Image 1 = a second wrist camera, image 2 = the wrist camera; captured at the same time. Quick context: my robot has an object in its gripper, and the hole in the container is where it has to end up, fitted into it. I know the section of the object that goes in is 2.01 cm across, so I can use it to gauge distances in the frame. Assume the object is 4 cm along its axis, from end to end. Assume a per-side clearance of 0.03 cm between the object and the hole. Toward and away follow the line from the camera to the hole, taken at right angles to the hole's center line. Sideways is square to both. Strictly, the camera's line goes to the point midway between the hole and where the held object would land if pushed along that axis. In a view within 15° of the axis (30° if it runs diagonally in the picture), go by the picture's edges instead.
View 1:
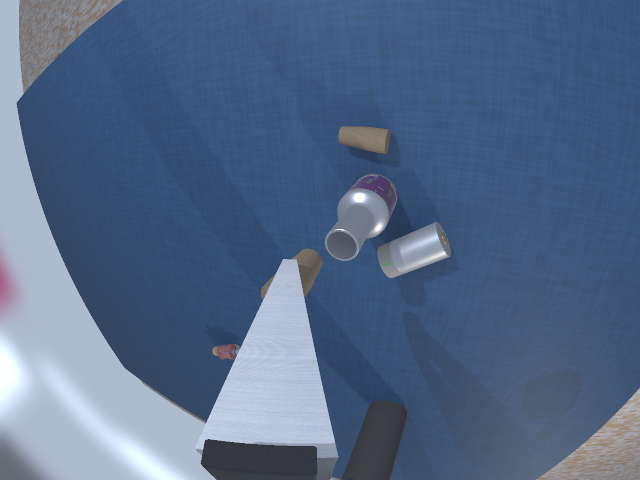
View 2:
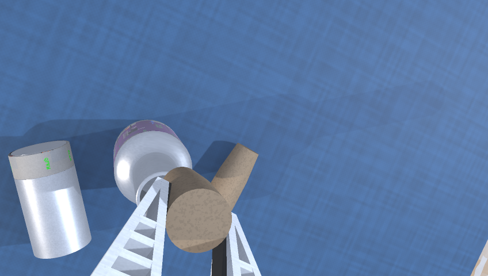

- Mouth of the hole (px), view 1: [341, 245]
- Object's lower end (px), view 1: [310, 259]
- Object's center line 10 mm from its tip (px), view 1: [303, 268]
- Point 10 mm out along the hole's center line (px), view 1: [336, 253]
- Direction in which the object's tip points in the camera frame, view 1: [0.38, -0.46, 0.80]
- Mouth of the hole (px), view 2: [163, 197]
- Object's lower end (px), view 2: [181, 185]
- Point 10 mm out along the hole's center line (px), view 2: [165, 205]
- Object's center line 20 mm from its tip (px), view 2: [189, 201]
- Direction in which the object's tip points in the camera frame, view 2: [-0.26, -0.17, 0.95]
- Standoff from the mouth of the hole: 21.9 mm
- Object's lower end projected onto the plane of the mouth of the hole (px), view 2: [174, 172]
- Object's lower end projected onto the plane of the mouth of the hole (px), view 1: [323, 242]
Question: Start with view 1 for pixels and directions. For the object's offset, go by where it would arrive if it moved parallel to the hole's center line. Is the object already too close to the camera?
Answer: No
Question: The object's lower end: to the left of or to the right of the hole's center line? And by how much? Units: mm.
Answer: 10.5 mm left
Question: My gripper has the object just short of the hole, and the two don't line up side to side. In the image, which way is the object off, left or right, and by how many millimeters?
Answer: Left, 10.5 mm
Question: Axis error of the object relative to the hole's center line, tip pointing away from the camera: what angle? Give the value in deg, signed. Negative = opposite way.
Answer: 0
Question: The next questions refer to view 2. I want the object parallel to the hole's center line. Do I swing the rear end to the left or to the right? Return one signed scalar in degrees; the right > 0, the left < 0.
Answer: 0
